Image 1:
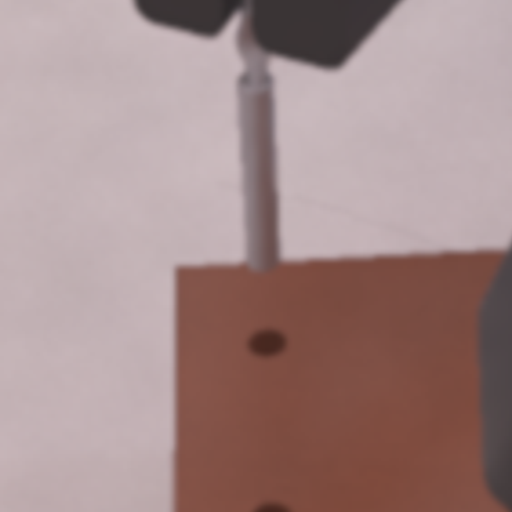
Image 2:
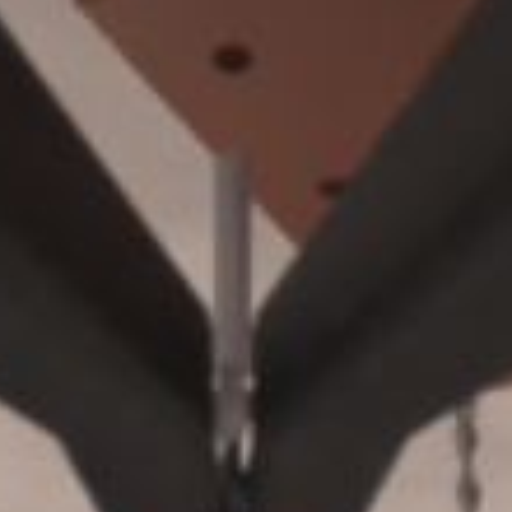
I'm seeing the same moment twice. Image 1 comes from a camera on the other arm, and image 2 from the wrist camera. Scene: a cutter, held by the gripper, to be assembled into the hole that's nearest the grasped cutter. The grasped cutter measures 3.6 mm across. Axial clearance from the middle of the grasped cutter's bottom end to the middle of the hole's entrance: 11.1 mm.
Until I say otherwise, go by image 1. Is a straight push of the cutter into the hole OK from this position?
Yes. It's lined up and straight, so push it straight in.
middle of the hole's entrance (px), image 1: [267, 343]
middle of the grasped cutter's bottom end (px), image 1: [263, 262]
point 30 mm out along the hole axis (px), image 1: [256, 109]
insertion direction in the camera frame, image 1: [0.10, 0.62, 0.78]
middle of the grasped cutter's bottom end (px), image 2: [232, 159]
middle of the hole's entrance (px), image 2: [232, 59]
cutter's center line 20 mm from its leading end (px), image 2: [232, 351]
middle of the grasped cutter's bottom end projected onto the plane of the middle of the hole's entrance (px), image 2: [232, 59]
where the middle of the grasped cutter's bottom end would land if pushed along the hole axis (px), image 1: [267, 343]
